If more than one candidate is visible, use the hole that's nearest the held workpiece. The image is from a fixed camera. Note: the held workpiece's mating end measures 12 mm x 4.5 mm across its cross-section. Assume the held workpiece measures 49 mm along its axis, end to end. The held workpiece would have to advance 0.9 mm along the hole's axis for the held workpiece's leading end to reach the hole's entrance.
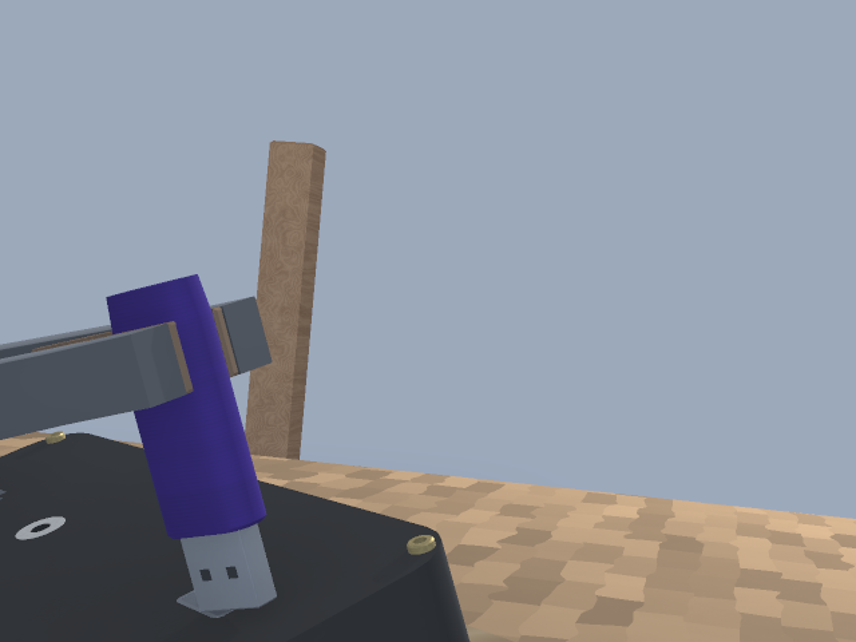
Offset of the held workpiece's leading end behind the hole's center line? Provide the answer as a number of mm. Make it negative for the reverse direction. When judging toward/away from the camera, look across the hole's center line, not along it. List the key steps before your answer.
Tip at (238, 605), hole at (212, 600)
Gap along the axis ≈ 0.9 mm
Pushed straight in, it lands at (240, 610)
Its miss has a component of 18.7 px toward the viewer
Scale that way ≈ 2.48 px/mm
Offset = 18.7 / 2.48 = 7.5 mm
Answer: -7.5

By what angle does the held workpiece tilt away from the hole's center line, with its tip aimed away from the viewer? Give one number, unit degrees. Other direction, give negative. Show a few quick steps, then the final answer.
If it were straight, the held workpiece would be seen about 68° from end-on
It's seen about 77° from end-on
Its back end leans 77 - 68 = 9° away from the viewer, so its tip points toward the viewer
Answer: -9

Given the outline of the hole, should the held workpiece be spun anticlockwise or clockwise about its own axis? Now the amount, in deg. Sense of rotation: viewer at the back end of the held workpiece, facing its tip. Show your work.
Across its tip, its midline runs from (209, 607) to (268, 602)
Matched to the hole, that would run from (220, 602) to (257, 608)
So it's rolled about 22° anticlockwise
Answer: 22 degrees clockwise
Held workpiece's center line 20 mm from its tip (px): (203, 476)
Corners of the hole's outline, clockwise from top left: (179, 599), (207, 585), (246, 601), (218, 616)
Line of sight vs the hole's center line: 68 degrees
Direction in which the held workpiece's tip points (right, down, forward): [0.25, 0.96, 0.08]
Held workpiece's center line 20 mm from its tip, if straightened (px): (199, 482)
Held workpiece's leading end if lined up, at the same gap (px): (210, 595)
